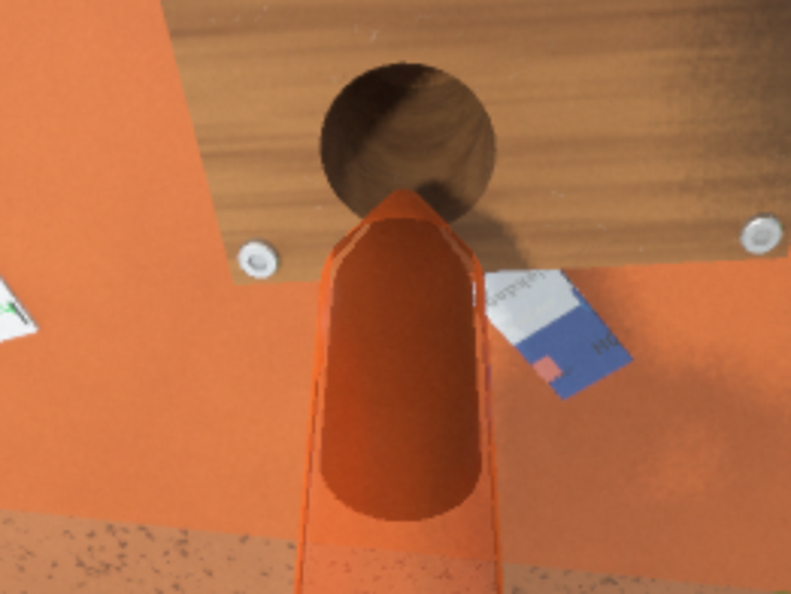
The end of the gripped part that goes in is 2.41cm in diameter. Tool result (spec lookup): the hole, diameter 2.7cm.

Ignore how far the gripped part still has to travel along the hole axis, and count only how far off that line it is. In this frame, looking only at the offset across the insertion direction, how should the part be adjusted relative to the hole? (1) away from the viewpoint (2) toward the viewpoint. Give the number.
2
